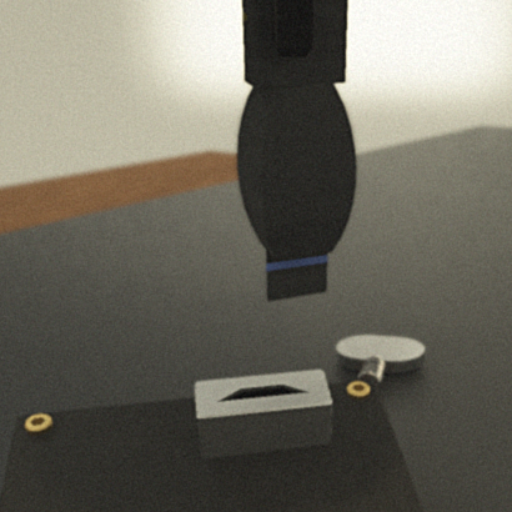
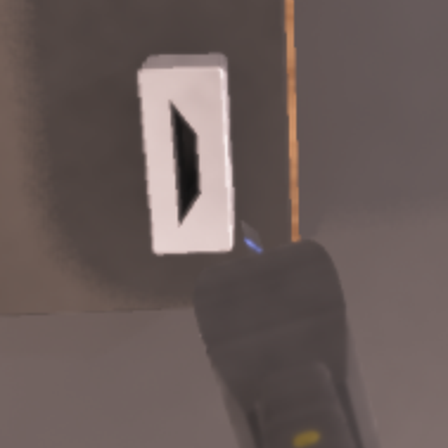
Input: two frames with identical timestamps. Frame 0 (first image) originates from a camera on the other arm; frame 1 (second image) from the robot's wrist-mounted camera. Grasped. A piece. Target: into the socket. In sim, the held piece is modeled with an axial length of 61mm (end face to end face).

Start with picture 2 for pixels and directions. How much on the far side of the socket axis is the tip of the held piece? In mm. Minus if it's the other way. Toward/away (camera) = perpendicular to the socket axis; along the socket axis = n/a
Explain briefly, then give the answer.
Picture 2: tip at (259,261), socket at (186,164)
Picture 1: tip at (296,295), socket at (262,391)
Let g be the gap along the axis, d the offset away from picture 2's camera, and s the offset to the right in picture 2
s ≈ 11.7 mm
In picture 2 it looks 10.1 mm out along the axis: 0.29 g + 0.95 d - 0.14 s = 10.1
In picture 1 it looks 20.5 mm out along the axis: 0.77 g - 0.05 d + 0.64 s = 20.5
Solving: g = 17.4 mm, d = 7.1 mm
So: 7.1
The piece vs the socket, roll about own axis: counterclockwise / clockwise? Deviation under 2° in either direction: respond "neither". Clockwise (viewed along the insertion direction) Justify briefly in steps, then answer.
Across its tip, its midline runs from (253,263) to (265,259)
Matched to the socket, that would run from (253,262) to (265,261)
So it's rolled about 13° counterclockwise
So: counterclockwise
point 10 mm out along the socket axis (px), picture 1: (261,354)
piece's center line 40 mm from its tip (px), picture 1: (295,105)
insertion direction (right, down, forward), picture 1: [-0.06, 0.80, 0.60]
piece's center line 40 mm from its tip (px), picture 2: (304,426)
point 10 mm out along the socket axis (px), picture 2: (181,184)
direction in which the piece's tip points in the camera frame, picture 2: [-0.18, -0.36, 0.91]
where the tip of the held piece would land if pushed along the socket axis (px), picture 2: (259,218)
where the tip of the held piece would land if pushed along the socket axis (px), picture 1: (296,359)
